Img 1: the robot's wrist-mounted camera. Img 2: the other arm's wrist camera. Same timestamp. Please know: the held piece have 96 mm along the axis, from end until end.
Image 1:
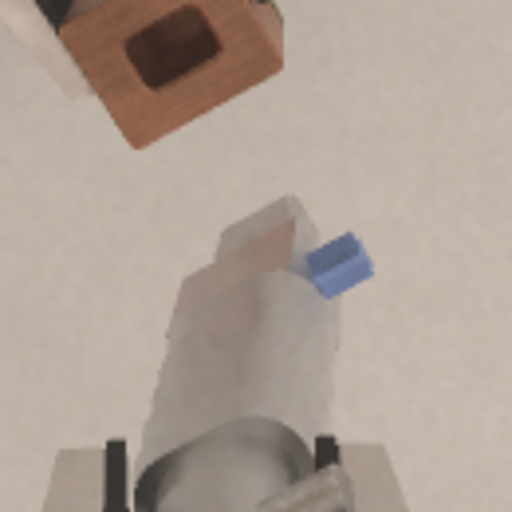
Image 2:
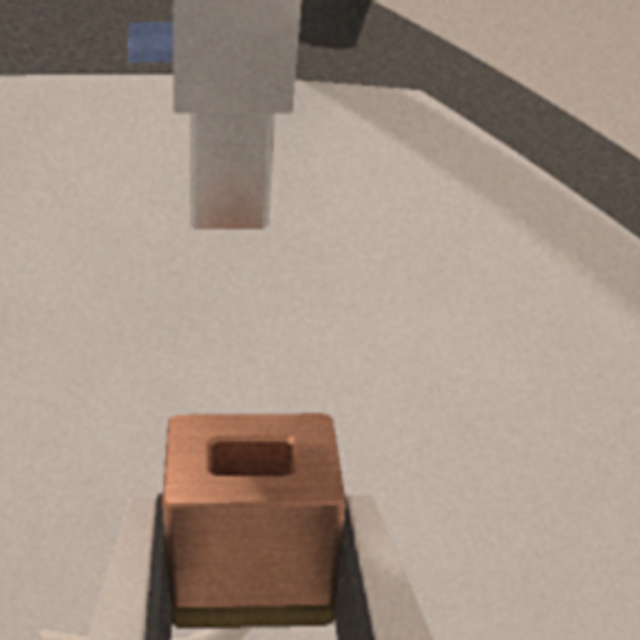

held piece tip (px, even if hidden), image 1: x=270, y=235
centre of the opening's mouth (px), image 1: x=171, y=49
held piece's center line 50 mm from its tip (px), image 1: x=241, y=407
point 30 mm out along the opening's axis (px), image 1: x=156, y=123
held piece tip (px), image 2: x=229, y=217
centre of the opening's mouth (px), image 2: x=252, y=455
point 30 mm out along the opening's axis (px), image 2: x=256, y=244
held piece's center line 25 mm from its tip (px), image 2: x=234, y=39
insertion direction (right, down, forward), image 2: [-0.07, 0.74, 0.67]
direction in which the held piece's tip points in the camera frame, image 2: [-0.09, 0.67, 0.73]
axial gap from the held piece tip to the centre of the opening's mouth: 2.46 cm
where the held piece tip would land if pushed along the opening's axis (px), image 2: x=228, y=371
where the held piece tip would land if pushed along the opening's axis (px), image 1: x=270, y=164
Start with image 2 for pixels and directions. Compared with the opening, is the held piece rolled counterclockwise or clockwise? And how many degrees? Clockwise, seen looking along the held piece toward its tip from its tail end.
counterclockwise, 1°
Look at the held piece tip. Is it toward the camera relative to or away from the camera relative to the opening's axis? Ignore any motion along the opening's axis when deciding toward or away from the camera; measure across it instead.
away
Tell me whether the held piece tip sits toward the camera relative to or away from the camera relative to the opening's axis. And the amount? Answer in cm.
away, 1.98 cm
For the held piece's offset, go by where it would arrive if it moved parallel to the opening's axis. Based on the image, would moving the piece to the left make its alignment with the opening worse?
Yes
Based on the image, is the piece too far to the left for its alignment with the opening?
Yes
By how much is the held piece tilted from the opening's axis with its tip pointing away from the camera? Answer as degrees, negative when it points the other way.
5
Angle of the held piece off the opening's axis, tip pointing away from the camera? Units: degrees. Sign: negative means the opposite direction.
5
